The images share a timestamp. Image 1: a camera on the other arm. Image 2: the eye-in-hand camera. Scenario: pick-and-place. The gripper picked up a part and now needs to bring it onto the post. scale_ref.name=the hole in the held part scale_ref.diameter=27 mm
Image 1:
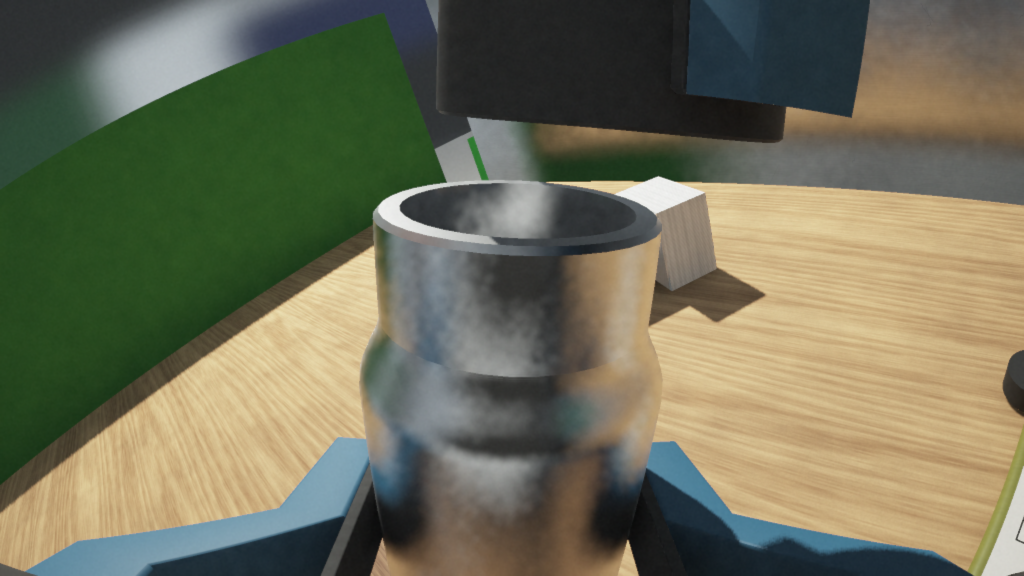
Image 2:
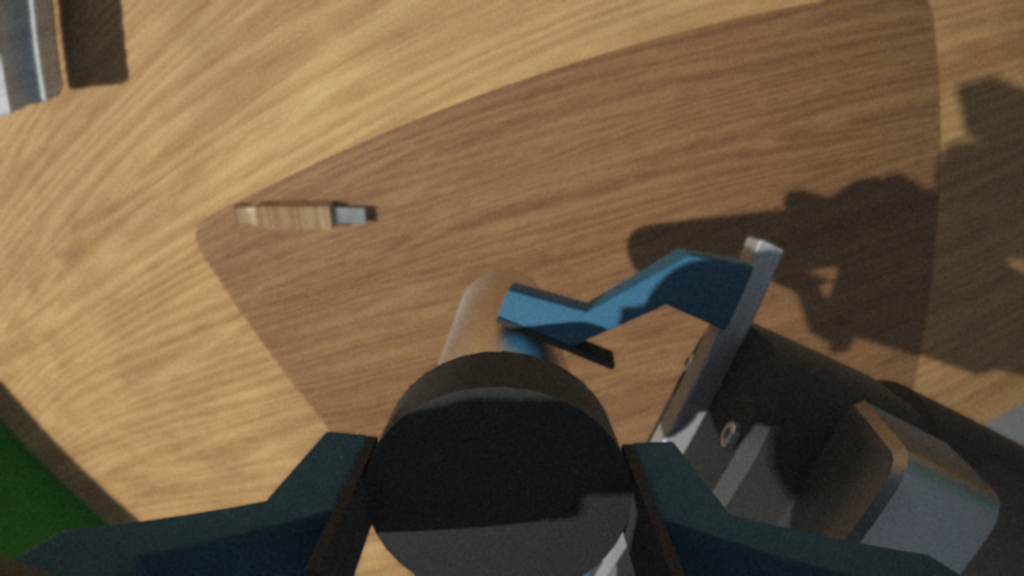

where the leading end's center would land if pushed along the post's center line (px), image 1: (603, 201)
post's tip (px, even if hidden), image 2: (500, 480)
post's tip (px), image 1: (518, 204)
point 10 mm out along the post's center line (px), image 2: (499, 517)
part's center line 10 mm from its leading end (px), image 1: (615, 12)
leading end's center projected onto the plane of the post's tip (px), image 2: (500, 431)
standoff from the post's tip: 8 mm

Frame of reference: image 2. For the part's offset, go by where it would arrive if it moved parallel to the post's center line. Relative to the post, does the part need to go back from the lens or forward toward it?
Back from the lens, 9 mm.
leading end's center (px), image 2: (499, 458)
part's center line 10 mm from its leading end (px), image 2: (498, 500)
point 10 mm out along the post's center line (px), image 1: (522, 92)
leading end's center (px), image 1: (609, 118)
